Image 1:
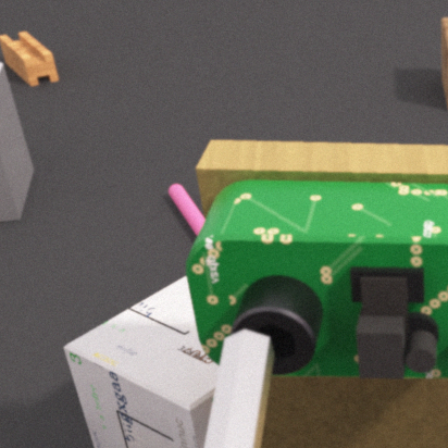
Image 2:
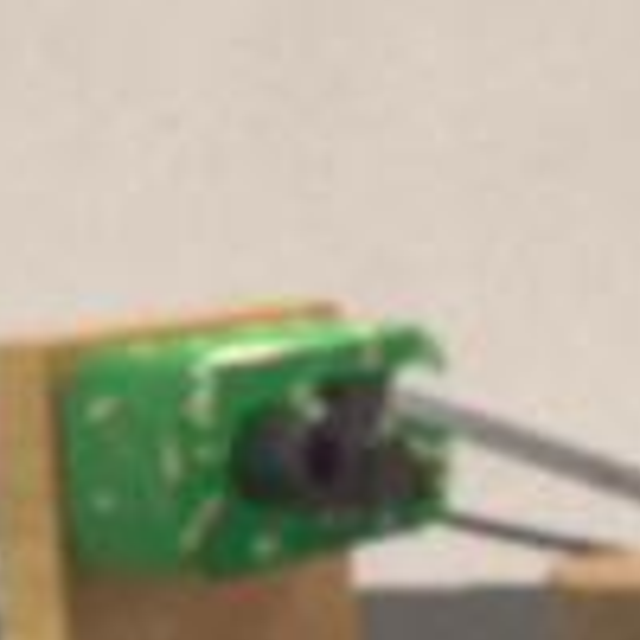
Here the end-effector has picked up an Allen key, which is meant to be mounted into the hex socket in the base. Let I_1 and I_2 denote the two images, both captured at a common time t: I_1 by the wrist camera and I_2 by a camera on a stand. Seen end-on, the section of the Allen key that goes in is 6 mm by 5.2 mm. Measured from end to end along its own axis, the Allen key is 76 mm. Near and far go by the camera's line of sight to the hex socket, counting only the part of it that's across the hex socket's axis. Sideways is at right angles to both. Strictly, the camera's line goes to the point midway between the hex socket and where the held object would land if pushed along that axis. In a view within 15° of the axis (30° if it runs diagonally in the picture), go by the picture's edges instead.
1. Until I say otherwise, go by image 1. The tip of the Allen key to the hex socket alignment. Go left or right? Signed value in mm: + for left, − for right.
-2.6
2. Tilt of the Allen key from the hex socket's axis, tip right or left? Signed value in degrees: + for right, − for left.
-6
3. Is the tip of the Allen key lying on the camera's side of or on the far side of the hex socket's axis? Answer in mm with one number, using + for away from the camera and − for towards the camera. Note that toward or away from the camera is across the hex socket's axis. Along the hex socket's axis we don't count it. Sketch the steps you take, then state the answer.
Image 1: tip at x=250, y=343, hex socket at x=272, y=343
Image 2: tip at x=402, y=389, hex socket at x=323, y=460
Let g be the gap along the axis, d the offset away from image 1's camera, and s the offset to the right in image 1
s ≈ -2.6 mm
In image 1 it looks 0.7 mm out along the axis: 0.61 g + 0.79 d + 0.01 s = 0.7
In image 2 it looks 7.6 mm out along the axis: 0.77 g - 0.11 d + 0.63 s = 7.6
Solving: g = 10.9 mm, d = -7.5 mm
Final answer: -7.5
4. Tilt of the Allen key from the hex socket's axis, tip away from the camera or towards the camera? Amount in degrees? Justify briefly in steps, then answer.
Tip at x=250, y=343
10 mm back along its center line: x=238, y=412
If it were straight, that would be at x=232, y=397
The difference has a component of 14.9 px away from the camera
At about 6.8 px/mm, that's 14.9 / 6.8 = 2.2 mm
Its back end leans asin(2.2 / 10) = 13° that way, so its tip points towards the camera
Final answer: 13 degrees towards
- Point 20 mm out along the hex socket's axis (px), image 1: x=243, y=445
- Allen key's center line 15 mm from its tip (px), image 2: x=519, y=431
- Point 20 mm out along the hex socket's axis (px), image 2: x=474, y=470
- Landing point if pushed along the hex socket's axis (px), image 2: x=319, y=385
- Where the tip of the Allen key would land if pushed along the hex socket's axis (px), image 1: x=266, y=293
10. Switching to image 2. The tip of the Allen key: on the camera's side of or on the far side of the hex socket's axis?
Camera's side
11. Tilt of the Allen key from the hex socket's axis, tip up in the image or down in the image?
Up
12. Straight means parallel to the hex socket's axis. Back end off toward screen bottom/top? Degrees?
Toward screen bottom, 14°
